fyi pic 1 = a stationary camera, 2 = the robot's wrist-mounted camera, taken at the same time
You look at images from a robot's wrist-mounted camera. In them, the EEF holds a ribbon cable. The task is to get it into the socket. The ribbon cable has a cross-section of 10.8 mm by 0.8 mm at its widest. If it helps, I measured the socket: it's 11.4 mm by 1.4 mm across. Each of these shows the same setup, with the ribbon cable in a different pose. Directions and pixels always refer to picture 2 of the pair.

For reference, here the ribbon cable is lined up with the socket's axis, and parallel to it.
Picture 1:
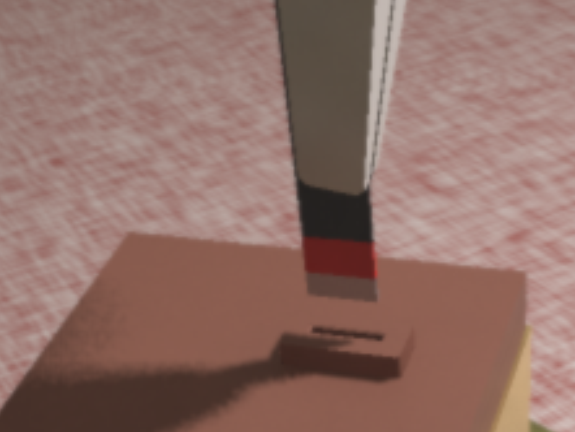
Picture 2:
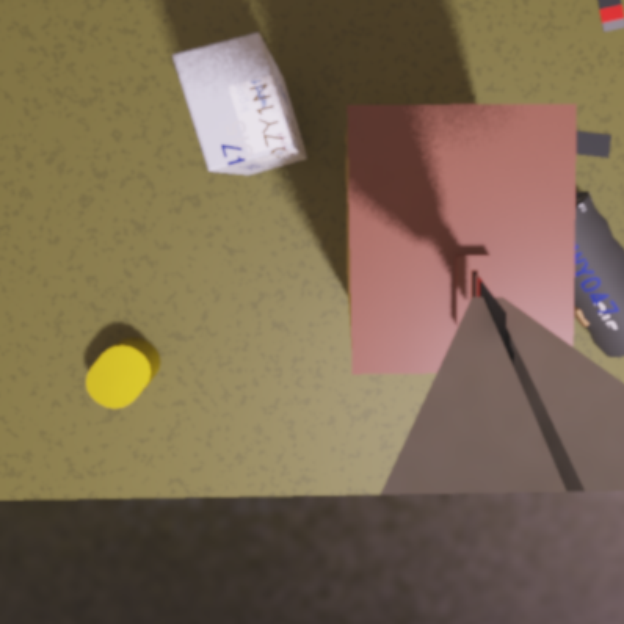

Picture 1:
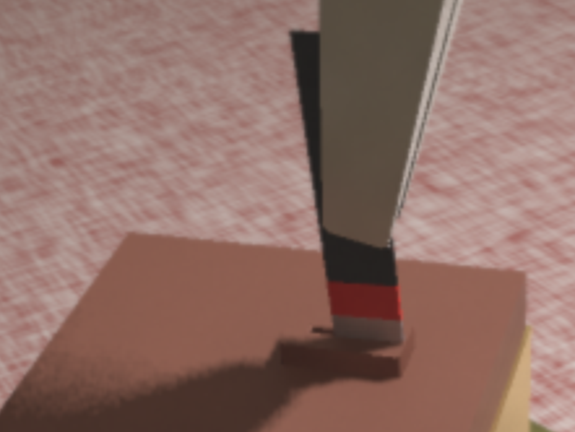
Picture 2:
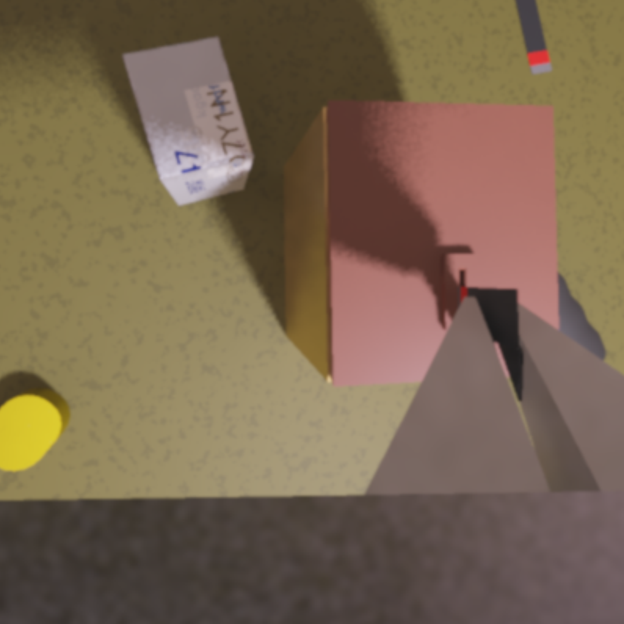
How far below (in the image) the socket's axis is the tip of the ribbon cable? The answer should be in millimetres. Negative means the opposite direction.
4.0

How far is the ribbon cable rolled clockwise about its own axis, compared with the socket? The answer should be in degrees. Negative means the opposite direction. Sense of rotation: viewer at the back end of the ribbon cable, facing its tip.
0

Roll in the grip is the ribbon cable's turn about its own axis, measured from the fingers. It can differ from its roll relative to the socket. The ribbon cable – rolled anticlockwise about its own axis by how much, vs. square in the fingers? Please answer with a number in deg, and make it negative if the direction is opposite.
1

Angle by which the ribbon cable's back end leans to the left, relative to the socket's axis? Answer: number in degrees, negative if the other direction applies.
2
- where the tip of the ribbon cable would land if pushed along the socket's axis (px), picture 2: [459, 308]
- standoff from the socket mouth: 0.3 mm
